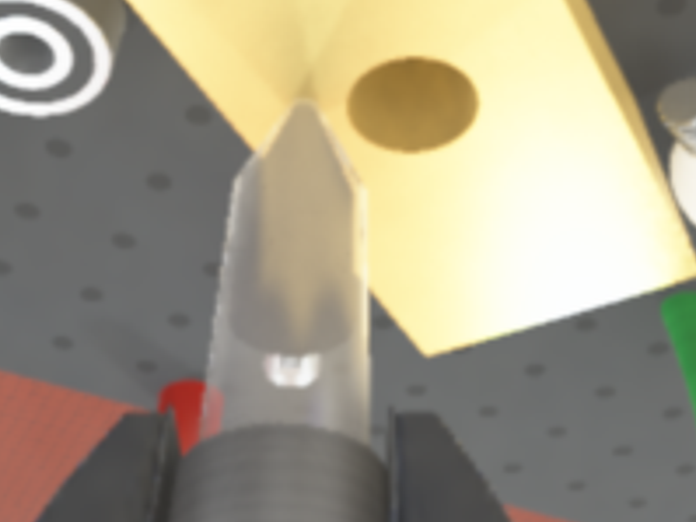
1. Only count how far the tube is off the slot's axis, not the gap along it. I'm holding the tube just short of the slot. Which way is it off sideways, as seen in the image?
Left.
